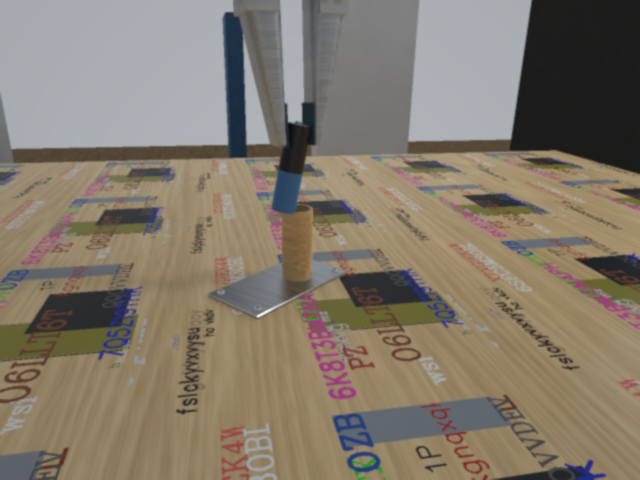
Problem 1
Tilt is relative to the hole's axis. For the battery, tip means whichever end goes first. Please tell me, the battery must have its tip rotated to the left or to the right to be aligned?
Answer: To the right.
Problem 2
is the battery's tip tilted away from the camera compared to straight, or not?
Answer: no
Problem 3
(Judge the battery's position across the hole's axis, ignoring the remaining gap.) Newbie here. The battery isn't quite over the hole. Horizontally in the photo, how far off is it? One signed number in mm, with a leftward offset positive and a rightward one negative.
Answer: +8.3 mm
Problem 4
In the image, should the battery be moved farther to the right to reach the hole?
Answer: Yes
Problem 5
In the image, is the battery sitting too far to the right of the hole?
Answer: No
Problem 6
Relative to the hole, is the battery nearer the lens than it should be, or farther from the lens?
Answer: Nearer
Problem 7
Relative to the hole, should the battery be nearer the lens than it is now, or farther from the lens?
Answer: Farther
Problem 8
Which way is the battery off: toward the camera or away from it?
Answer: Toward the camera, 9.5 mm.
